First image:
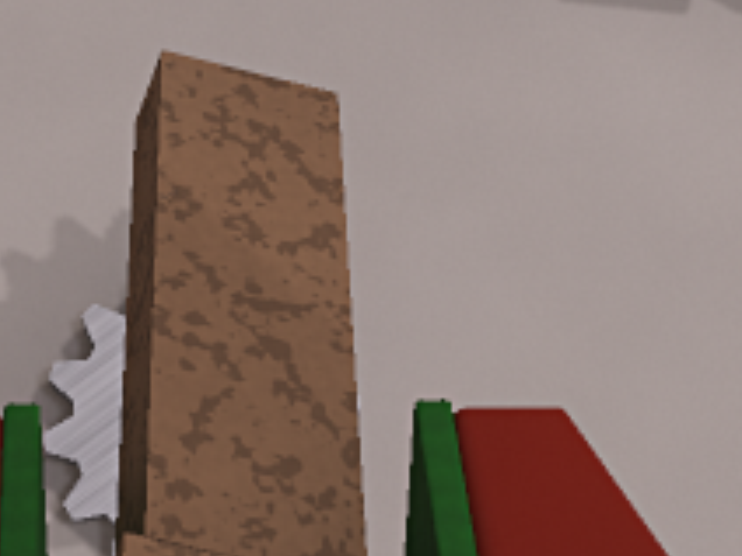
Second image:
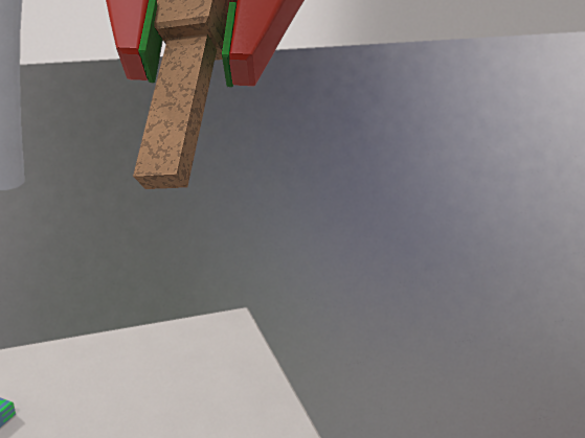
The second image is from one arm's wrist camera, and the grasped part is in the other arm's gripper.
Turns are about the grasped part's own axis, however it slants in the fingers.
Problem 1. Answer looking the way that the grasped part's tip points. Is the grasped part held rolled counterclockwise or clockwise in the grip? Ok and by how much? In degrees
17 deg clockwise
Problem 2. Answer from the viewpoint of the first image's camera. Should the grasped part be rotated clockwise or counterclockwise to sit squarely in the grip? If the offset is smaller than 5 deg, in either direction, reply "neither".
Counterclockwise
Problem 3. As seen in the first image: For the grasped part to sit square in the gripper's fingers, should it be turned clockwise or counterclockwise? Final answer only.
Counterclockwise
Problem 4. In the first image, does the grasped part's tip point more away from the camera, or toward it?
Away
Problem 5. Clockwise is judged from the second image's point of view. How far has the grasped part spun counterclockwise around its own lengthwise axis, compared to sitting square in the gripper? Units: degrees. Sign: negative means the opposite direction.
17
